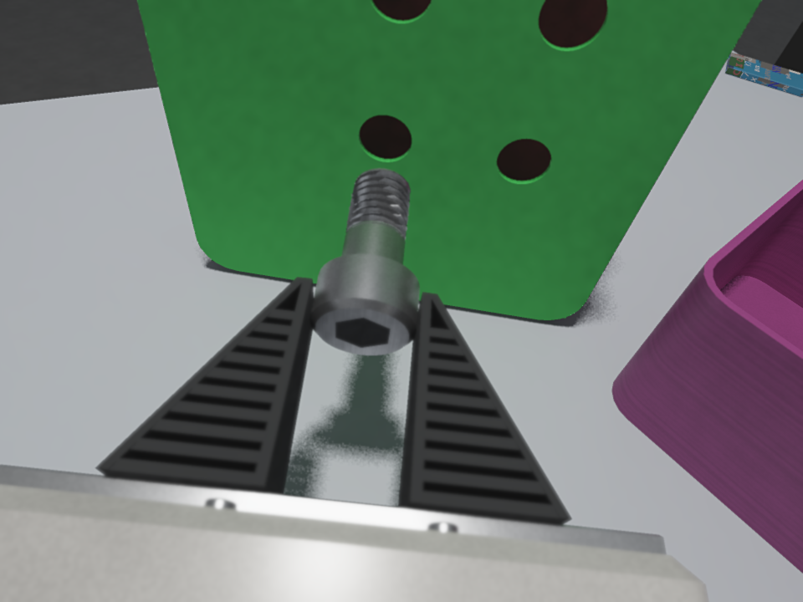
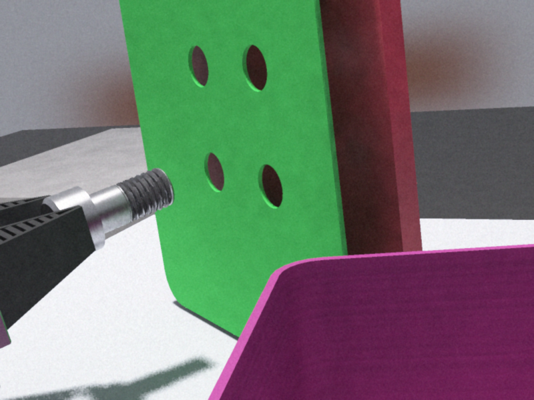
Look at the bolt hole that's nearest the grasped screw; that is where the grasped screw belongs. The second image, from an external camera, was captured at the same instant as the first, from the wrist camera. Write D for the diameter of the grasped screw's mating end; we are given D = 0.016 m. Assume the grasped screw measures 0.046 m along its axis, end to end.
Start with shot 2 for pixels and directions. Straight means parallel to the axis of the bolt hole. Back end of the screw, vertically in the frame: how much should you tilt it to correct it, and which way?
7°, up

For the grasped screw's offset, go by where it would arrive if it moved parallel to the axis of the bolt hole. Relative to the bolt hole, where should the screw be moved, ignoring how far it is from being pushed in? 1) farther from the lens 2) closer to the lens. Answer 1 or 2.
1

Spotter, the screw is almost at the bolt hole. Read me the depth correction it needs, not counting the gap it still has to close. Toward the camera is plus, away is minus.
-2.4 mm

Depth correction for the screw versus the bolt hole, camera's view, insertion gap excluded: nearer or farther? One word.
farther
